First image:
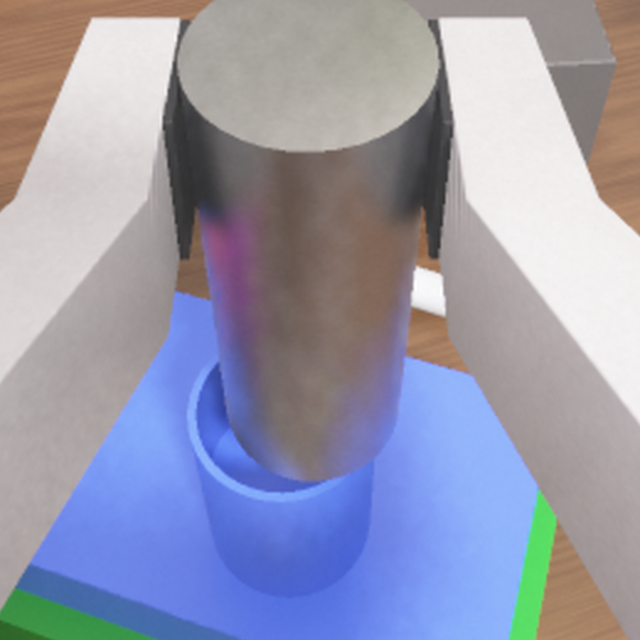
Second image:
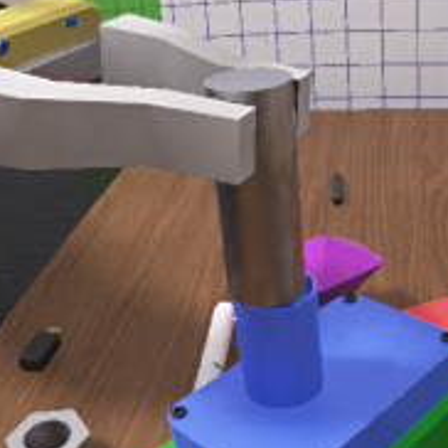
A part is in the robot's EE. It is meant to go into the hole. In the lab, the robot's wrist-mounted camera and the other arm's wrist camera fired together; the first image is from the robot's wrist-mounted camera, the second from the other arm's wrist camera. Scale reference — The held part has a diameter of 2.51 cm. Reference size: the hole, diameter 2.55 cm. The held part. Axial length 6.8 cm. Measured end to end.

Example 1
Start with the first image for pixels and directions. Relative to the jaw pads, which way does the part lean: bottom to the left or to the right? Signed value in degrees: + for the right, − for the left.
0
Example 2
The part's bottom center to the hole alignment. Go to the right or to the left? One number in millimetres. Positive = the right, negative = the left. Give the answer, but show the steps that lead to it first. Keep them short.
Bottom at (312, 398), hole at (282, 408)
Gap along the axis ≈ 3.0 mm
Pushed straight in, it lands at (313, 408)
Its miss has a component of 30.4 px to the right
Scale that way ≈ 6.8 px/mm
Offset = 30.4 / 6.8 = 4.5 mm
So: -4.5
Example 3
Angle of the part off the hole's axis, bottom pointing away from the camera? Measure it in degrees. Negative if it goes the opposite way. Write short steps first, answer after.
Bottom at (312, 398)
50 mm back along its center line: (309, 174)
If it were straight, that would be at (307, 176)
The difference has a component of 2.5 px further from the camera
At about 7.05 px/mm, that's 2.5 / 7.05 = 0.4 mm
Its tail end leans asin(0.4 / 50) = 0° that way
So: 0
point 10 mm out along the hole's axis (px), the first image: (280, 375)
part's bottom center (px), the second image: (267, 286)
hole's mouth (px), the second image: (273, 287)
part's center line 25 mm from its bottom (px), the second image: (260, 215)
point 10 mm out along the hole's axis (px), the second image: (271, 260)
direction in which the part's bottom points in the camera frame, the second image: [0.03, 0.87, 0.48]
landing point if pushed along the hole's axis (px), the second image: (267, 294)
